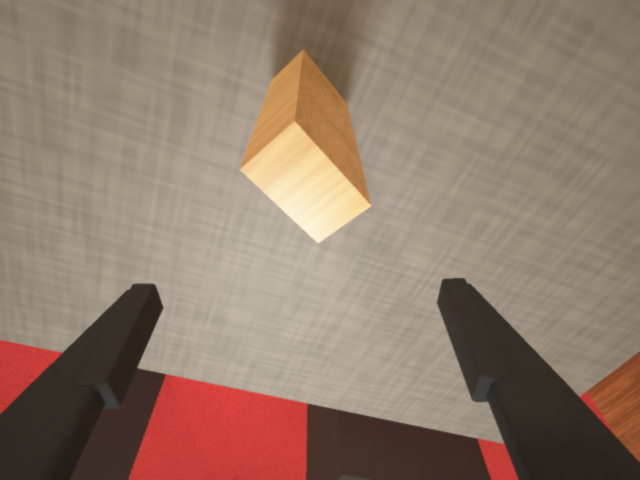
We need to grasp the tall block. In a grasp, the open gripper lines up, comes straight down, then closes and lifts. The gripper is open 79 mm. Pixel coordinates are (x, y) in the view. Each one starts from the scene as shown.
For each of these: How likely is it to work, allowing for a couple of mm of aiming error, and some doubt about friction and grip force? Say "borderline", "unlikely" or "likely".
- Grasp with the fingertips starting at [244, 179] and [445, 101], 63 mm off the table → likely
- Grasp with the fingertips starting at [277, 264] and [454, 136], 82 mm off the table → unlikely
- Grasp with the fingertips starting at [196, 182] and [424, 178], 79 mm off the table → borderline
